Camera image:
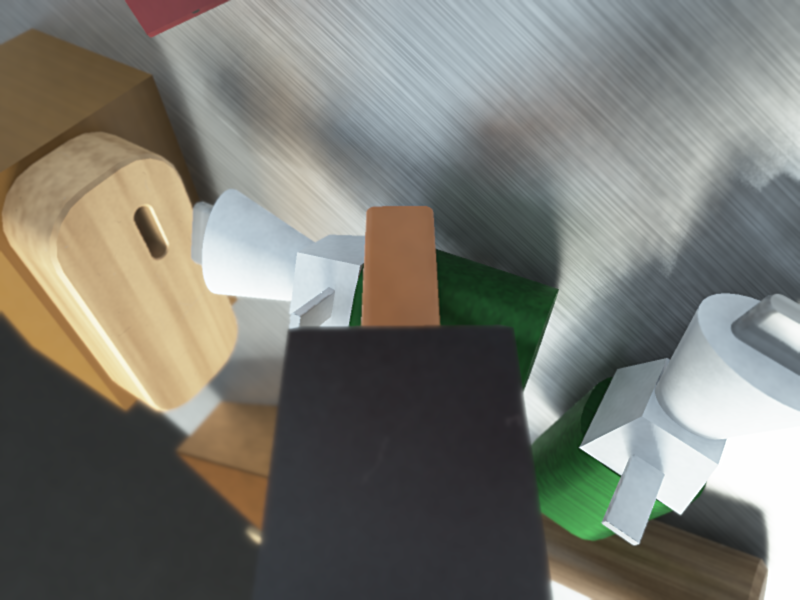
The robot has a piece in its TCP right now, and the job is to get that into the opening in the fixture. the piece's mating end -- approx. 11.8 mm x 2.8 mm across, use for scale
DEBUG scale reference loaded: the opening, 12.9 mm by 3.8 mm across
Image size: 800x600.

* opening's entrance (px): [152, 233]
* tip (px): [196, 232]
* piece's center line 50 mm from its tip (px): [457, 326]
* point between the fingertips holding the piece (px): [400, 293]
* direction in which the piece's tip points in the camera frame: [-0.91, -0.32, 0.27]
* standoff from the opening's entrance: 10.9 mm
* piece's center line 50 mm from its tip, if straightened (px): [438, 353]
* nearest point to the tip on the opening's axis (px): [193, 255]
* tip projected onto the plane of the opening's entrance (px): [154, 210]

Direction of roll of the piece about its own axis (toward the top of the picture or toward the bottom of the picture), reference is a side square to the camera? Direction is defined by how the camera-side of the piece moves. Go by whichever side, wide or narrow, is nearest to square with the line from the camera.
down

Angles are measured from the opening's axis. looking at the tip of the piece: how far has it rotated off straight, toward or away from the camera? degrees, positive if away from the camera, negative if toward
-5°

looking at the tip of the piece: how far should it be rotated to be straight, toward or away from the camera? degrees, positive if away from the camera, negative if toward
+5°

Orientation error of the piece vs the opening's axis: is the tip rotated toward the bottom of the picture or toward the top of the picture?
down

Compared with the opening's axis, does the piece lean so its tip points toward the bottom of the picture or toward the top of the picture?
down

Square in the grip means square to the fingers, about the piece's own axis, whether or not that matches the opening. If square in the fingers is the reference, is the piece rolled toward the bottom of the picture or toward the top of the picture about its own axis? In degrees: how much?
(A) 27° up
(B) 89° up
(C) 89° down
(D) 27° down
A

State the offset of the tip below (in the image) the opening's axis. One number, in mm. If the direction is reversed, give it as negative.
-3.9

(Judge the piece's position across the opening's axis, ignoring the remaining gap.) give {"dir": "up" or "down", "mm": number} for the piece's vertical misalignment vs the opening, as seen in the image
{"dir": "up", "mm": 3.9}

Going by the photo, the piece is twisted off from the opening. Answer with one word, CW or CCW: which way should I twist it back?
CCW

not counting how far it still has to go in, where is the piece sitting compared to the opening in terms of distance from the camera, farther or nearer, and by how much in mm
nearer, 2.3 mm

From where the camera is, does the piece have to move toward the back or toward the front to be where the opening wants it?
back
